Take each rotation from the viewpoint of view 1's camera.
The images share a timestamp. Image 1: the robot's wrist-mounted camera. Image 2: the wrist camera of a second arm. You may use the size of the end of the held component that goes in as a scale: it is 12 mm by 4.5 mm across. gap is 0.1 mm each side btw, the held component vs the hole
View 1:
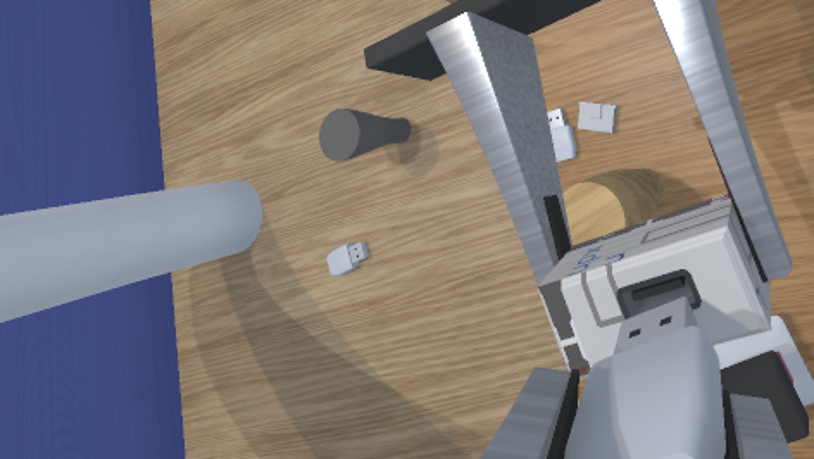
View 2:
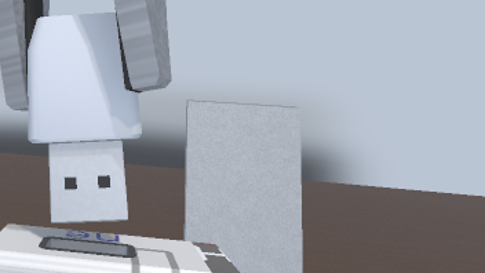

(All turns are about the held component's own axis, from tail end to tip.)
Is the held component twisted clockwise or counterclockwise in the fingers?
Counterclockwise
